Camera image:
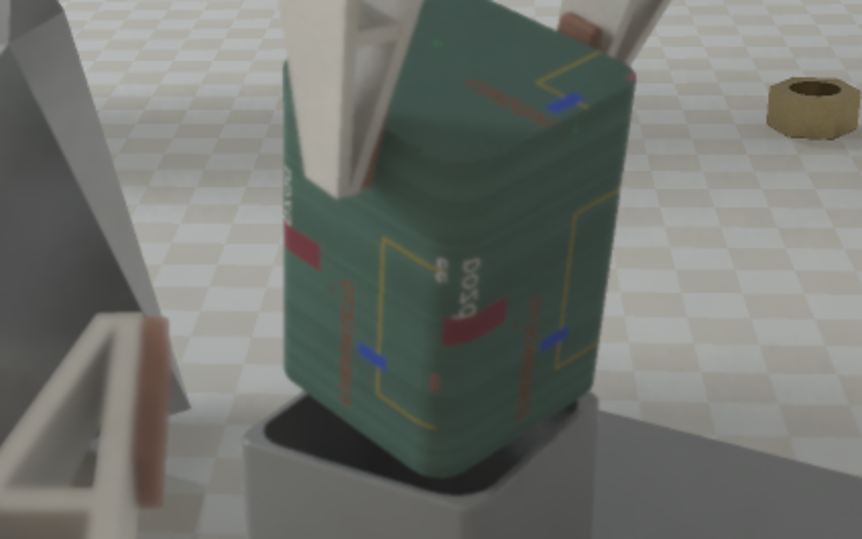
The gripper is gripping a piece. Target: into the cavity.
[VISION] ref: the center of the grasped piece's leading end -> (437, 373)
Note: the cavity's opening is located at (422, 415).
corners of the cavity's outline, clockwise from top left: (246, 436), (380, 341), (592, 395), (472, 504)
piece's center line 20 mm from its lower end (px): (446, 251)
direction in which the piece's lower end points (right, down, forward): [0.01, 0.79, 0.62]
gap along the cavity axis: 5.5 mm
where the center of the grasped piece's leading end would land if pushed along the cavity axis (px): (437, 410)
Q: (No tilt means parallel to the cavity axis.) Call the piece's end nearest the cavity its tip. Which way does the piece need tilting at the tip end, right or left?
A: Right
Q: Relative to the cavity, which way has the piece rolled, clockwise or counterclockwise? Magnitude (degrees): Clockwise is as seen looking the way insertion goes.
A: clockwise, 15°
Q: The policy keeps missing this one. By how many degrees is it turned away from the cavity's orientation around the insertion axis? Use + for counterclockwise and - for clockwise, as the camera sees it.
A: -15°
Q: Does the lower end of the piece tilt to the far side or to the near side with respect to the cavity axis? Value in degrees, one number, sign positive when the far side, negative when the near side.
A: 13
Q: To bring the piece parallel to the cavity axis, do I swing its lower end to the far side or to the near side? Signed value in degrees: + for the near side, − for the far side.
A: 13
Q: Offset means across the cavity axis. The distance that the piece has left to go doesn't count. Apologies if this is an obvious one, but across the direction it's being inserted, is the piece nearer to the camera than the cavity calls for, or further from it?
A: further
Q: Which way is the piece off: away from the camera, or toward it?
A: away
